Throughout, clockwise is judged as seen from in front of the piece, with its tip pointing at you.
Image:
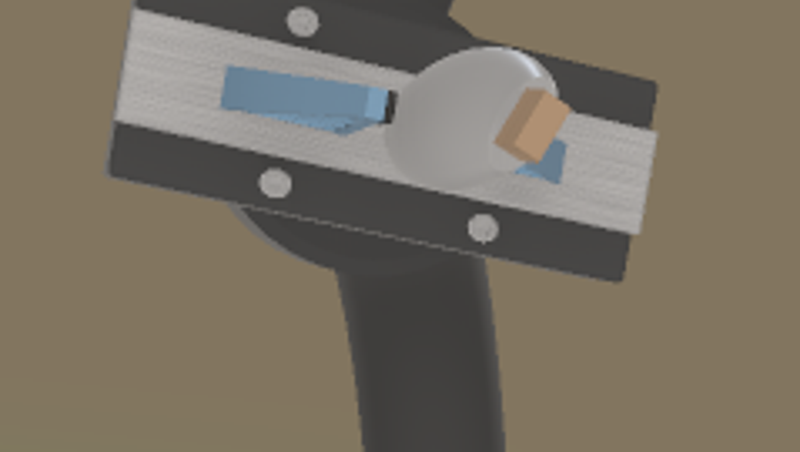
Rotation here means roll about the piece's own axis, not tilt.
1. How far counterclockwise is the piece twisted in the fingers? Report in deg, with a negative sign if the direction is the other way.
-21

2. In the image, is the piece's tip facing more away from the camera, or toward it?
toward

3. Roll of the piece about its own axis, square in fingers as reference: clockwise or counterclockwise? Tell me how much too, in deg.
clockwise, 21°
